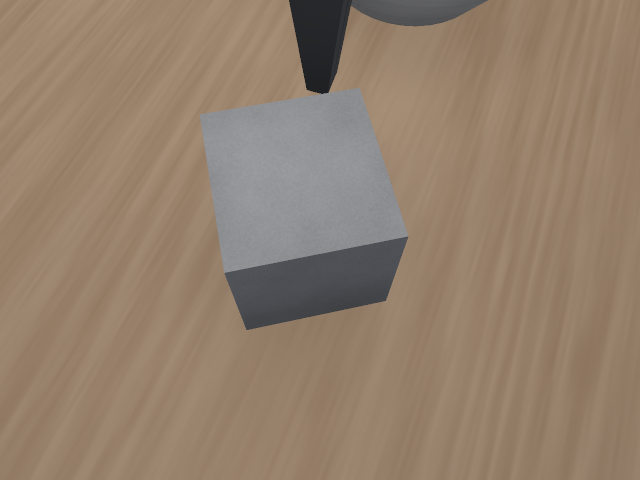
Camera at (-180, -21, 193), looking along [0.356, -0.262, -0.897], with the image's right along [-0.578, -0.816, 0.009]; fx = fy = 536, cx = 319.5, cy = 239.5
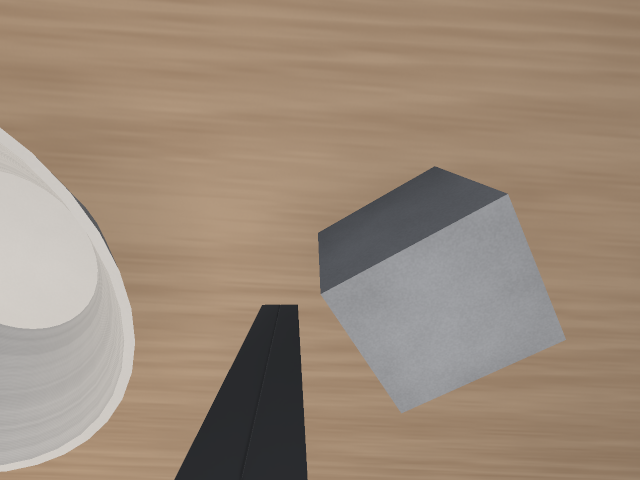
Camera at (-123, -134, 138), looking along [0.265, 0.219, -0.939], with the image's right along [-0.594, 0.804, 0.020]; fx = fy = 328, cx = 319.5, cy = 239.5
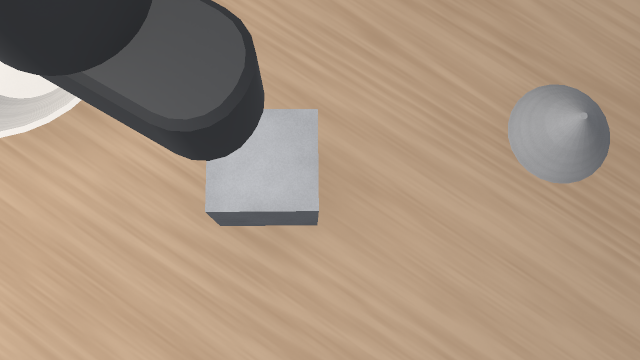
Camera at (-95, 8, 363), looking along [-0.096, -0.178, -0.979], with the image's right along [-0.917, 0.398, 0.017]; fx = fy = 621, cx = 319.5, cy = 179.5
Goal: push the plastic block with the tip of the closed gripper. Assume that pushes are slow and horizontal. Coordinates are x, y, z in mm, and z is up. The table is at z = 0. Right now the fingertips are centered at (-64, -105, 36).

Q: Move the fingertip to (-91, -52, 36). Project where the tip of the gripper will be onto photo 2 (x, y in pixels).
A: (440, 333)

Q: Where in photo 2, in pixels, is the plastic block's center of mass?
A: (419, 276)

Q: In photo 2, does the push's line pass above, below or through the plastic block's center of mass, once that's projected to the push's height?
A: Below it

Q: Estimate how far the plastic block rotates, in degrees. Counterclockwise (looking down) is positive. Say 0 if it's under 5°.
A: 35

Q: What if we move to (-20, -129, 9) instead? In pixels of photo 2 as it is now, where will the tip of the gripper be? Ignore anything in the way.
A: (188, 321)

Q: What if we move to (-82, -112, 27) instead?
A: (295, 256)

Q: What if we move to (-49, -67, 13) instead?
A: (336, 349)
